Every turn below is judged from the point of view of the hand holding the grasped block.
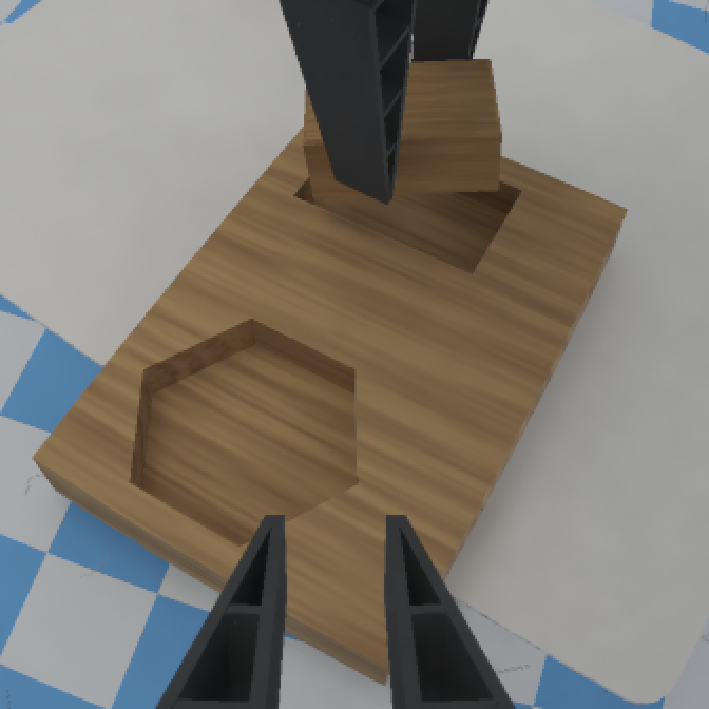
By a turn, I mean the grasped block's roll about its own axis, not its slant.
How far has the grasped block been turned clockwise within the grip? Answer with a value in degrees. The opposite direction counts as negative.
-30
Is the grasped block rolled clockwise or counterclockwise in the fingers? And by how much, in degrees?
Counterclockwise, 30°
